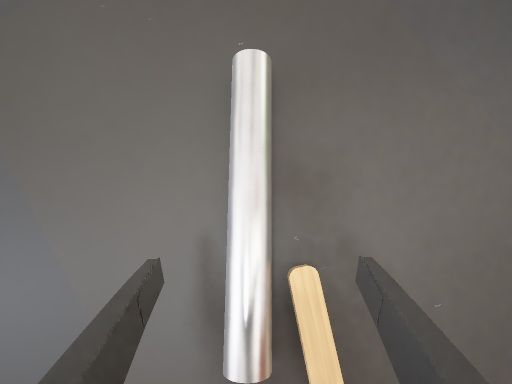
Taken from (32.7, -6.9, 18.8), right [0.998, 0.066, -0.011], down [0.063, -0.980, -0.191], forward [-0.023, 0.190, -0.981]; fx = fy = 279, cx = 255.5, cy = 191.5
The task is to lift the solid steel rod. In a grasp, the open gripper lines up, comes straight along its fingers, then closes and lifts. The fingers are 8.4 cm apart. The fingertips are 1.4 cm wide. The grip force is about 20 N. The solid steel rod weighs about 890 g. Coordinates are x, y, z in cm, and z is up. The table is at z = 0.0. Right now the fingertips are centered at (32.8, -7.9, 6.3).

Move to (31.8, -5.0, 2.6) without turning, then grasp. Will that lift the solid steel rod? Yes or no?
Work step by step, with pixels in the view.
Open fingertips: (173, 212) and (317, 210)
Their height above the table: 2.6 cm
Way in: clear.
The fingers overlap it by 0.6 cm from their tips.
They meet a corner or a slope.
That's too steep for friction to hold.
Answer: No
